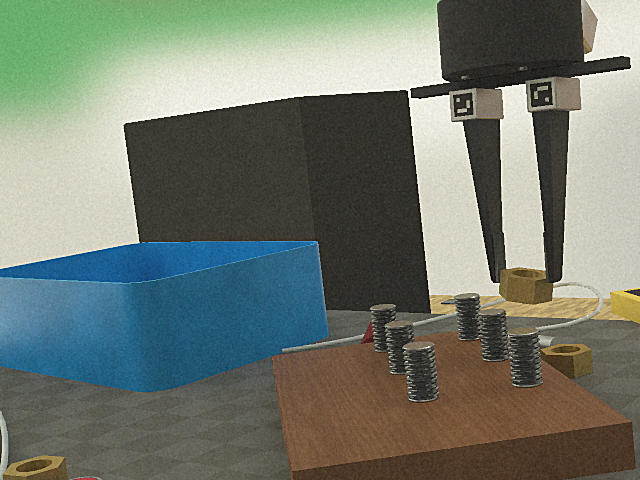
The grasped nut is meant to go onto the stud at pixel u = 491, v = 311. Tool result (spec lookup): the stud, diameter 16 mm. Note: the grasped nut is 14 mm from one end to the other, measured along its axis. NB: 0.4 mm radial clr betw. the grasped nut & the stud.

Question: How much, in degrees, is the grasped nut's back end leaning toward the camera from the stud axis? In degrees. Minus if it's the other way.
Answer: +4
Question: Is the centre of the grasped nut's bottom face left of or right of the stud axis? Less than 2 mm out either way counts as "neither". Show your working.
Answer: Bottom at (525, 297), stud at (491, 311)
Gap along the axis ≈ 4.0 mm
Pushed straight on, it lands at (525, 304)
Its miss has a component of 34.4 px right
Scale that way ≈ 1.85 px/mm
Offset = 34.4 / 1.85 = 18.6 mm
=> Right
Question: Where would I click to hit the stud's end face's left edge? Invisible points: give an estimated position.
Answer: (478, 312)
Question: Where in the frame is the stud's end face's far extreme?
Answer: (491, 308)
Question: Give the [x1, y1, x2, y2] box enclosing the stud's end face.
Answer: [478, 308, 505, 314]
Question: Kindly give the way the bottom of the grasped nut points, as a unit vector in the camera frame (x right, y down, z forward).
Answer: [-0.03, 0.98, 0.21]
